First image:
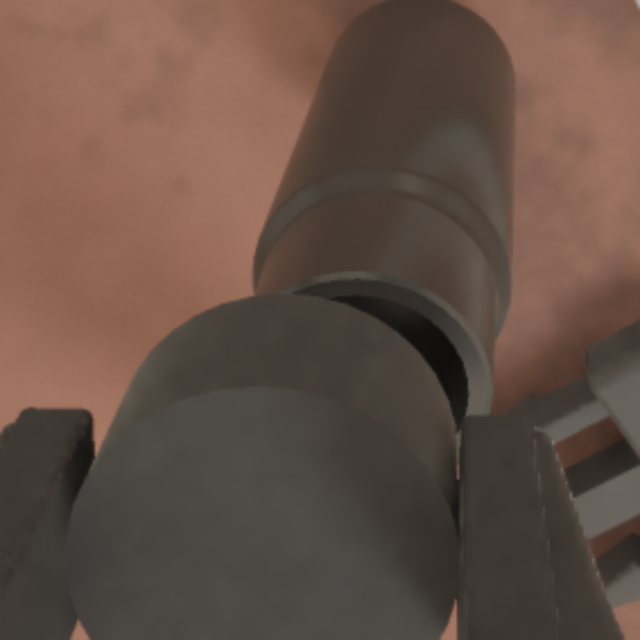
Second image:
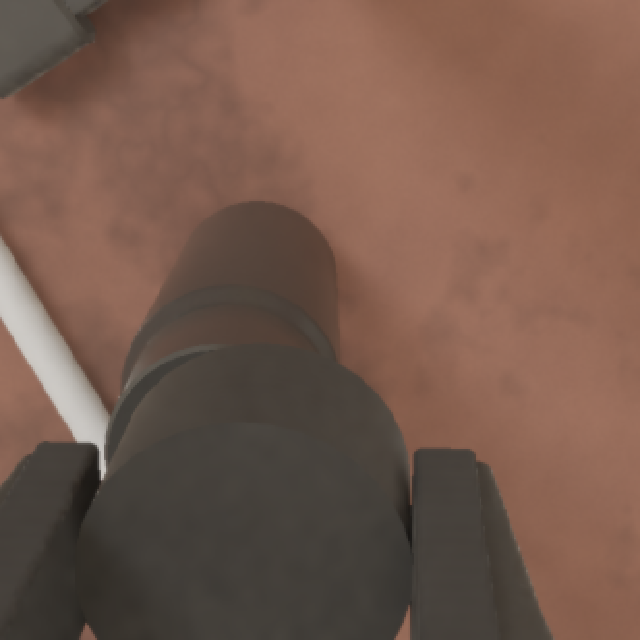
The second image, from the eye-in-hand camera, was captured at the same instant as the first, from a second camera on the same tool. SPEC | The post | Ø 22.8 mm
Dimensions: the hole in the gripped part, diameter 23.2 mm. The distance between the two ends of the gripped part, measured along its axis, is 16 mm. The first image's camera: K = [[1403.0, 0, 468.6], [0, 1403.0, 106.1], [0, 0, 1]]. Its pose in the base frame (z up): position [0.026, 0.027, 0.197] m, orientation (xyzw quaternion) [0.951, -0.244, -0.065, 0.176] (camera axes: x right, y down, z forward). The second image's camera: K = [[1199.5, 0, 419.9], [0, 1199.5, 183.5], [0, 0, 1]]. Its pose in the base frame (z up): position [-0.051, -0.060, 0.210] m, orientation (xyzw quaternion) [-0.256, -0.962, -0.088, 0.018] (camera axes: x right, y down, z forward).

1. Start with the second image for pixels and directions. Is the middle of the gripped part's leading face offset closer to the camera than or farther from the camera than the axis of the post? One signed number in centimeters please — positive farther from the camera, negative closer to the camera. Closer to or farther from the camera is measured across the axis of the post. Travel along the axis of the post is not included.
-0.16
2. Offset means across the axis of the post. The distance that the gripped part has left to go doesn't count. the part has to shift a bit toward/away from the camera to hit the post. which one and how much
away, 1.6 mm
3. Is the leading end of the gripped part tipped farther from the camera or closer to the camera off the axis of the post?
Closer
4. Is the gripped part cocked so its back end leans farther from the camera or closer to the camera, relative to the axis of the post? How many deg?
7° farther
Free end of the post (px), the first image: x=360, y=390
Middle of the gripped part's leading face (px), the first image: x=287, y=450
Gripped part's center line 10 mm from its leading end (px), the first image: x=273, y=517
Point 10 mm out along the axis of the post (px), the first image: x=347, y=460
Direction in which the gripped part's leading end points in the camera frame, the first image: [-0.02, -0.27, 0.96]
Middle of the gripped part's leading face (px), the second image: x=265, y=477
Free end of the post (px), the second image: x=217, y=453
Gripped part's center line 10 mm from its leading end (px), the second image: x=253, y=534
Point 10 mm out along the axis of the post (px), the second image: x=208, y=494
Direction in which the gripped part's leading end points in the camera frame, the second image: [-0.02, -0.27, 0.96]
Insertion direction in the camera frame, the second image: [-0.08, -0.16, 0.98]
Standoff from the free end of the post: 0.79 cm
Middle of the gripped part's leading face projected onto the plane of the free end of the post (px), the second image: x=268, y=445
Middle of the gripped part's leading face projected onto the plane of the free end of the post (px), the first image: x=301, y=396
